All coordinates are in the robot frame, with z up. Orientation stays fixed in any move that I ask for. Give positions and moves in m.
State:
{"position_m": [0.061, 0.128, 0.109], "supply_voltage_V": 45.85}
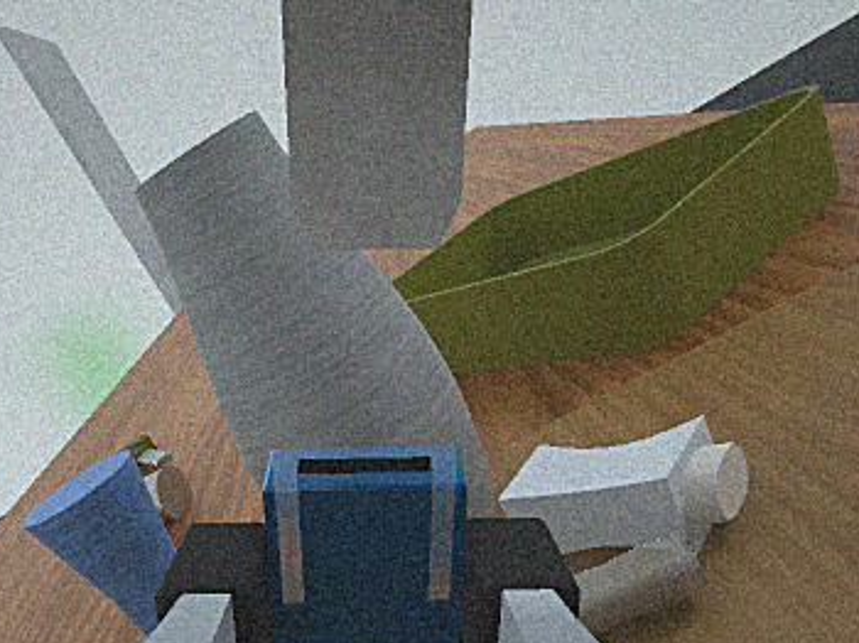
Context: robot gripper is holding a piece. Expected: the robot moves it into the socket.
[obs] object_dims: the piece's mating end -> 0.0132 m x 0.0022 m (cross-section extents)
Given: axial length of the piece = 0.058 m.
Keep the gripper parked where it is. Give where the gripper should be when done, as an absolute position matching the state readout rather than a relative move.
[0.061, 0.128, 0.109]
